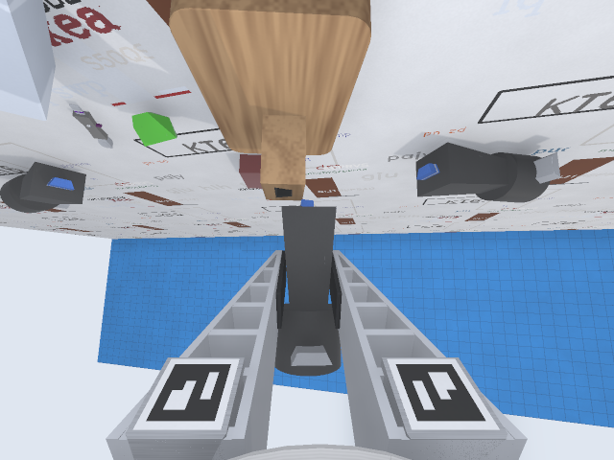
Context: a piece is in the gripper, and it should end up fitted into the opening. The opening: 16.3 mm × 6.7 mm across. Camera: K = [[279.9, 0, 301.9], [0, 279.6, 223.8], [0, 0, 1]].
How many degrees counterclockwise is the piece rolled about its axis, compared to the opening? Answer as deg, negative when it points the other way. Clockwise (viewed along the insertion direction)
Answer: 0

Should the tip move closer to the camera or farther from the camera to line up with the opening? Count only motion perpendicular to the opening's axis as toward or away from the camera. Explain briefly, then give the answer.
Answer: Tip at (306,202), opening at (283,193)
Gap along the axis ≈ 1.4 mm
Pushed straight in, it lands at (306,200)
Its miss has a component of 6.6 px farther from the camera
Scale that way ≈ 0.52 px/mm
Offset = 6.6 / 0.52 = 12.7 mm
Answer: Closer
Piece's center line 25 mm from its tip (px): (306,252)
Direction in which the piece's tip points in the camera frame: [0.00, -0.99, 0.17]
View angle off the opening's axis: 75°
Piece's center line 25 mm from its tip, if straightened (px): (306,252)
